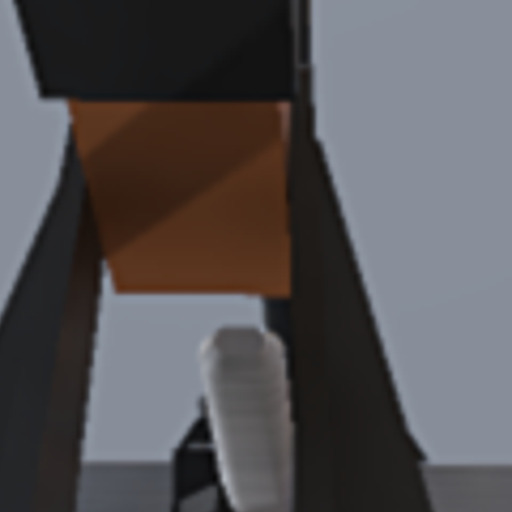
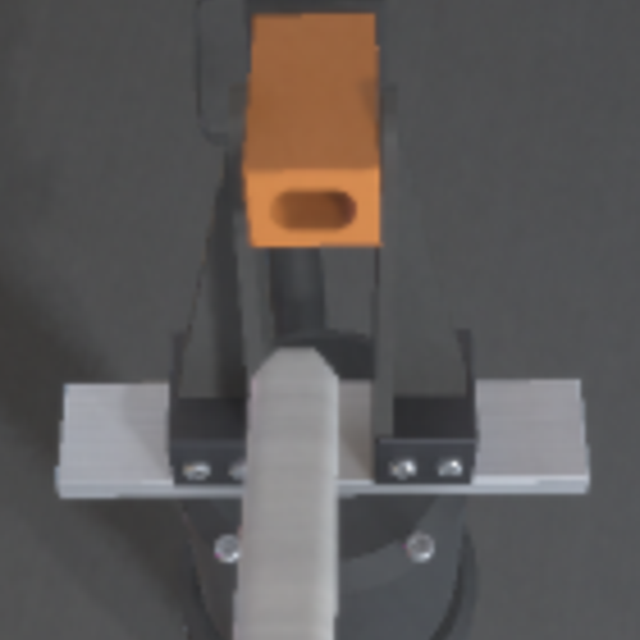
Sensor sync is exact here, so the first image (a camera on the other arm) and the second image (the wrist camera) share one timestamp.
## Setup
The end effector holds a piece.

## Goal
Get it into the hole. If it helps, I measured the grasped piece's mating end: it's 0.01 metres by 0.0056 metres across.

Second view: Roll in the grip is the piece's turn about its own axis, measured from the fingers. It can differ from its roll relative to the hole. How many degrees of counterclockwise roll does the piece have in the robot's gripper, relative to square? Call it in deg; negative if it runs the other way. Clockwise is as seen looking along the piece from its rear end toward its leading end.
0.0
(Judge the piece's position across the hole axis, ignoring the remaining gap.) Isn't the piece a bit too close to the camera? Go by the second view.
Yes
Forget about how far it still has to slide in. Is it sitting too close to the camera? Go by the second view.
Yes
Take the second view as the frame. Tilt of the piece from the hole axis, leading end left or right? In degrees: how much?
0.4 degrees right
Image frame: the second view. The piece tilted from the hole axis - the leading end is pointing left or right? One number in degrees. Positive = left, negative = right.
-0.4
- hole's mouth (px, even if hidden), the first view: (207, 233)
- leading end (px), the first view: (239, 340)
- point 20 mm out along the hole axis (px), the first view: (220, 322)
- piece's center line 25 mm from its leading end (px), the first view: (252, 425)
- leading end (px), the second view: (296, 359)
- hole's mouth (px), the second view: (313, 210)
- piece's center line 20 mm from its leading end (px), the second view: (290, 492)
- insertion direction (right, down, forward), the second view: [-0.01, -0.70, 0.72]
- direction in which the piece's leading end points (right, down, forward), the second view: [0.00, -0.69, 0.72]
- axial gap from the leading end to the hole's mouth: 29 mm
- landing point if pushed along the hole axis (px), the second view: (301, 199)
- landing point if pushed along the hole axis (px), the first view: (222, 214)
